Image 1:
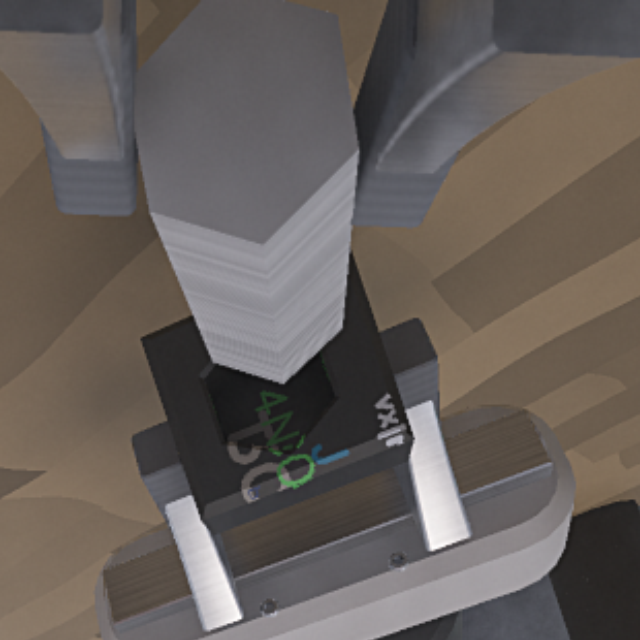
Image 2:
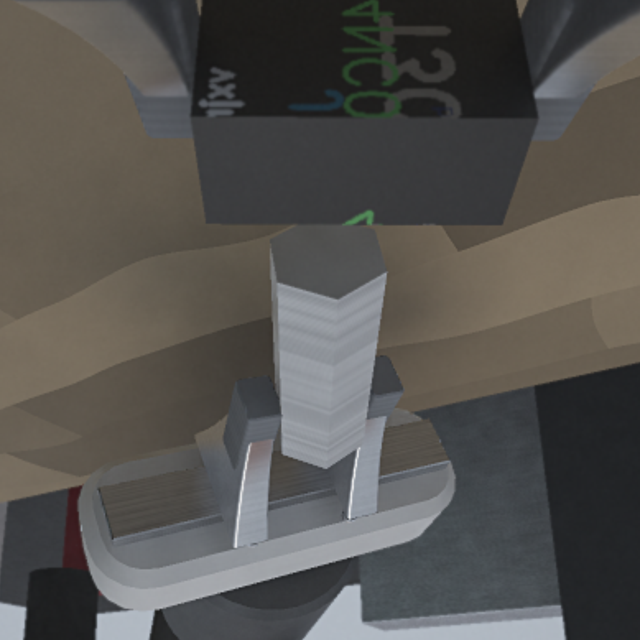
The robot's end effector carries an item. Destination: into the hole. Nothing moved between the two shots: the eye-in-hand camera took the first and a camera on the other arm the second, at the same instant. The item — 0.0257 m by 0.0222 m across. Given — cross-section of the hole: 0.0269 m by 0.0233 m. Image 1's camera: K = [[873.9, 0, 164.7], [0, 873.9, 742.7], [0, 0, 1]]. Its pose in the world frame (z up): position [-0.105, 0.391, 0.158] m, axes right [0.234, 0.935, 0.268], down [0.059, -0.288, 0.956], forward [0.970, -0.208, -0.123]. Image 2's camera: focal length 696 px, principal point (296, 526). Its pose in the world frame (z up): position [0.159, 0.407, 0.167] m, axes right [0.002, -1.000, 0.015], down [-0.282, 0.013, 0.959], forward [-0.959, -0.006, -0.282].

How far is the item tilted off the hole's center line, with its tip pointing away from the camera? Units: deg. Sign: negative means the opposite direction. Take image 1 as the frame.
6
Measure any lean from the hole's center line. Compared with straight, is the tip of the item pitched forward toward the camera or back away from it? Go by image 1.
The tip is pitched back away from the camera.
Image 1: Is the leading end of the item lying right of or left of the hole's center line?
right
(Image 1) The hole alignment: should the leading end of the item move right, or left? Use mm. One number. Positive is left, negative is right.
3
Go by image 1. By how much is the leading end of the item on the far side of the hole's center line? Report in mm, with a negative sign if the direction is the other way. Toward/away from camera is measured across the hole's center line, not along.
3
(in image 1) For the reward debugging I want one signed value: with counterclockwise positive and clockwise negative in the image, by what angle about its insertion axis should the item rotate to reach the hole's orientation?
8°
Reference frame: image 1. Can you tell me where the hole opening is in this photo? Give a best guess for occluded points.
(268, 385)
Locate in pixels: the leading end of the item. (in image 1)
(269, 306)
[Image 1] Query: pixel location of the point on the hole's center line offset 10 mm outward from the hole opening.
(264, 367)
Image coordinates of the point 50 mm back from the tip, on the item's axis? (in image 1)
(247, 159)
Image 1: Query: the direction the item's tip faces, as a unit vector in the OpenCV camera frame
[0.17, -0.15, 0.97]
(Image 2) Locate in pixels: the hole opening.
(355, 145)
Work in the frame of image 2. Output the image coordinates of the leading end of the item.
(327, 255)
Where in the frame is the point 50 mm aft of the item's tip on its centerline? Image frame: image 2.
(320, 410)
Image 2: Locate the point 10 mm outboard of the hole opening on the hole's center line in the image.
(351, 195)
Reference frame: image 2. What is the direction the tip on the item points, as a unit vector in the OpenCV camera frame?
[0.00, -0.49, -0.87]
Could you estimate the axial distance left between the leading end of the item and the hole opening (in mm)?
27 mm
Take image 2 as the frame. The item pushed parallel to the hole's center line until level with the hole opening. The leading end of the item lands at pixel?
(334, 133)
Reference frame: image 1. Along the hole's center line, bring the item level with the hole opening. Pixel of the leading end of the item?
(281, 364)
